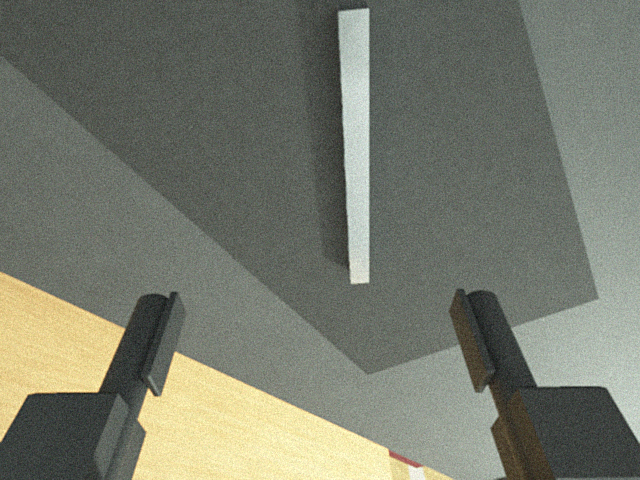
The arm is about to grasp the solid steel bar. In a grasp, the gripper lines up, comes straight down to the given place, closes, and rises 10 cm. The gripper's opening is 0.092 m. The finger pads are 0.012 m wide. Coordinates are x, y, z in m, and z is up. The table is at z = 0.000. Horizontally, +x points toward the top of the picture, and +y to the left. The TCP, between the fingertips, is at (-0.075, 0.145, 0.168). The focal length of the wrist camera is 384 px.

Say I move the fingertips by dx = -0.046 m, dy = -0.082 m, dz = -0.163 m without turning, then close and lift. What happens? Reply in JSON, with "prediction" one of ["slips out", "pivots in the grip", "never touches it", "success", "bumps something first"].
{"prediction": "bumps something first"}
